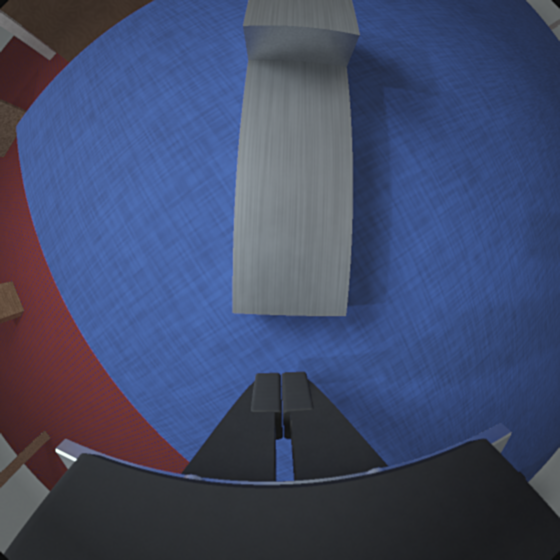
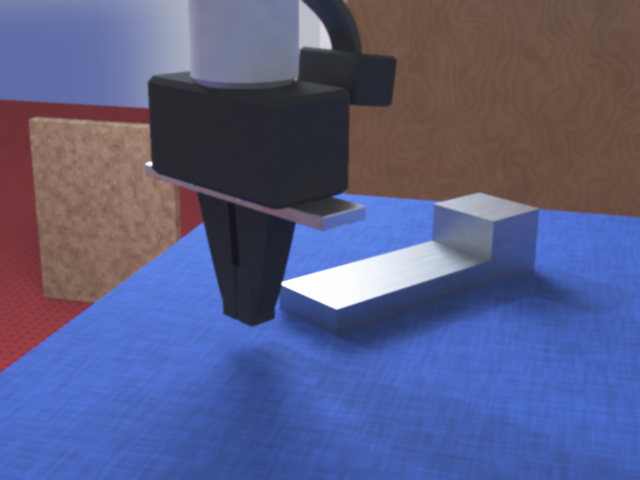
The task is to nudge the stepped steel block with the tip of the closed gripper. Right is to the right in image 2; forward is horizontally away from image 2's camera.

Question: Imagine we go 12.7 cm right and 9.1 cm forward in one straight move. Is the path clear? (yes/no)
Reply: no
